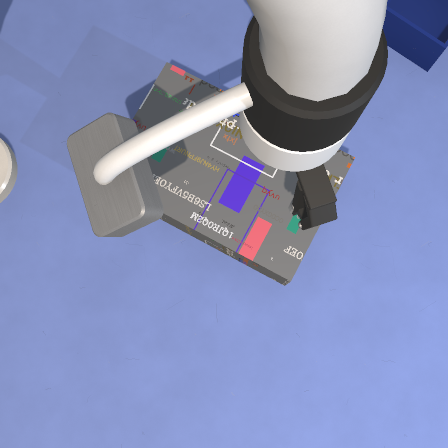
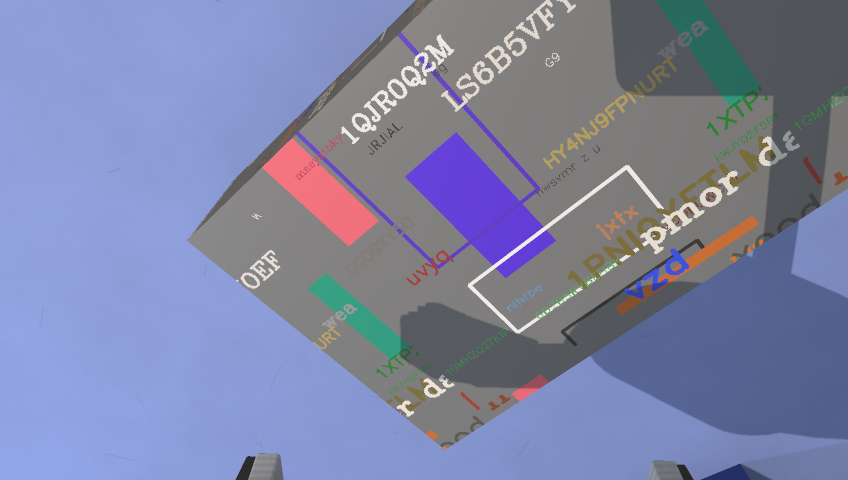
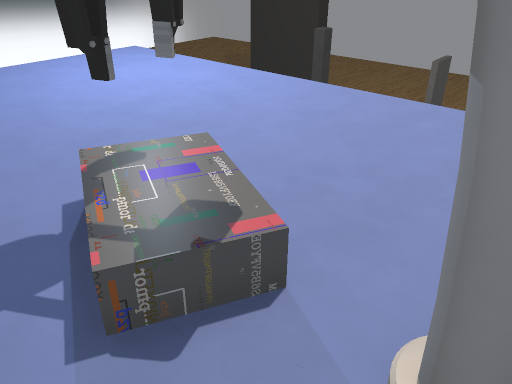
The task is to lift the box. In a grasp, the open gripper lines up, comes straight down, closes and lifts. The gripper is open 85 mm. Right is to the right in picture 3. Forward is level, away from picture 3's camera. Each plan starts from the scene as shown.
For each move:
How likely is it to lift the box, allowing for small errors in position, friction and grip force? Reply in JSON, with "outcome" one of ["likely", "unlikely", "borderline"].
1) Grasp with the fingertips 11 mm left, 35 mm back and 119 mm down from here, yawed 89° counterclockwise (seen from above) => {"outcome": "unlikely"}
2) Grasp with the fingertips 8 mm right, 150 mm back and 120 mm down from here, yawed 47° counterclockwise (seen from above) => {"outcome": "unlikely"}
